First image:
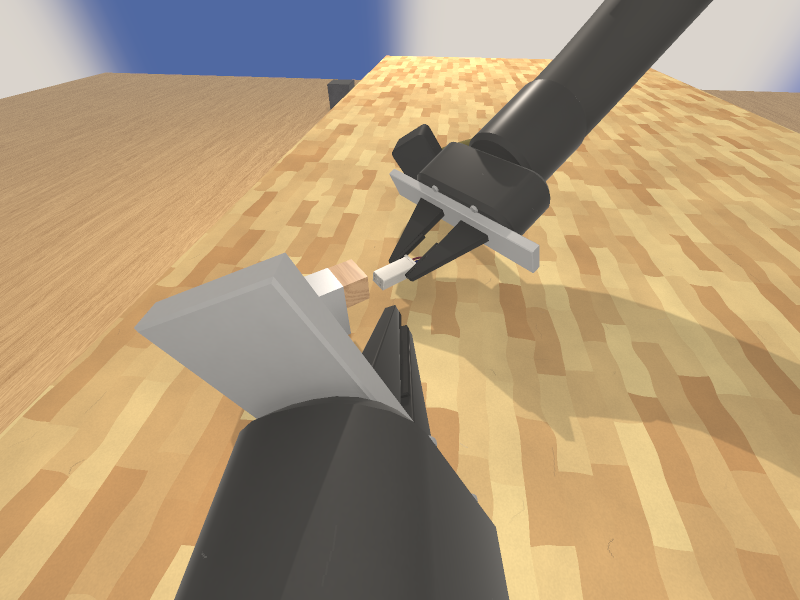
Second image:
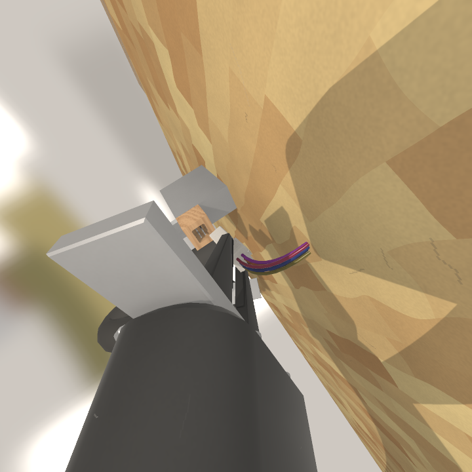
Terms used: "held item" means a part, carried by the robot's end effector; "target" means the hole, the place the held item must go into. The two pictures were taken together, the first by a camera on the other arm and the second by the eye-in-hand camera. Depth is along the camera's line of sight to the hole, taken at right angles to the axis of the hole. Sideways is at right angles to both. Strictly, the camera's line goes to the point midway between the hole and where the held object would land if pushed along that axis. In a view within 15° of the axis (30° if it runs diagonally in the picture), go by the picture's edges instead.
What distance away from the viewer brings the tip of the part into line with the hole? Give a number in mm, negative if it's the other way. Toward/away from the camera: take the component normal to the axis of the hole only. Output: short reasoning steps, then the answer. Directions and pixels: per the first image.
The first image: tip at x=378, y=281, hole at x=360, y=278
The second image: tip at x=219, y=236, hole at x=201, y=233
Let g be the gap along the axis, d the offset away from the first image's camera, and s the offset downward in the first image
s ≈ 5.4 mm
In the first image it looks 9.3 mm out along the axis: 0.95 g - 0.32 d = 9.3
In the second image it looks 7.5 mm across the axis (right is positive): 0.7 d + 0.72 s = 7.5
Solving: g = 11.5 mm, d = 5.2 mm
Answer: -5.2
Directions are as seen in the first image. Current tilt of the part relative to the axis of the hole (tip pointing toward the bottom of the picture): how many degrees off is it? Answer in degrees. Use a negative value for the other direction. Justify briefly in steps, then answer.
Tip at x=378, y=281
20 mm back along its center line: x=402, y=269
If it were straight, that would be at x=404, y=269
The difference has a component of 1.3 px toward the top of the picture
At about 1.55 px/mm, that's 1.3 / 1.55 = 0.8 mm
Its back end leans asin(0.8 / 20) = 2° that way, so its tip points toward the bottom of the picture
Answer: 2
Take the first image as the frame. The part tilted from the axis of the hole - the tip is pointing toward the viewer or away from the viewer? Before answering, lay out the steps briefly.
Tip at x=378, y=281
20 mm back along its center line: x=402, y=269
If it were straight, that would be at x=404, y=269
The difference has a component of 1.6 px away from the viewer
At about 0.68 px/mm, that's 1.6 / 0.68 = 2.4 mm
Its back end leans asin(2.4 / 20) = 7° that way, so its tip points toward the viewer
Answer: Toward
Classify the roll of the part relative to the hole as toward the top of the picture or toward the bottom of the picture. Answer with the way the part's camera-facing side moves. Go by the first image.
Down
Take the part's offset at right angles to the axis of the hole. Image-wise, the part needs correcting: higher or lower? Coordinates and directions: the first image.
Higher
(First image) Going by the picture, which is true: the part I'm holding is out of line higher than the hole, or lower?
lower
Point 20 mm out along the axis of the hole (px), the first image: x=389, y=266
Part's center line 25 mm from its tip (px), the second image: x=239, y=257
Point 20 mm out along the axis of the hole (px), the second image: x=214, y=251
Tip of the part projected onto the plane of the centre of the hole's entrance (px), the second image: x=212, y=226
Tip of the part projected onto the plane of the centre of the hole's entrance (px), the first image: x=361, y=288
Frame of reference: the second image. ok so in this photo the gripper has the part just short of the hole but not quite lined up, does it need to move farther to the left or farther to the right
farther to the left
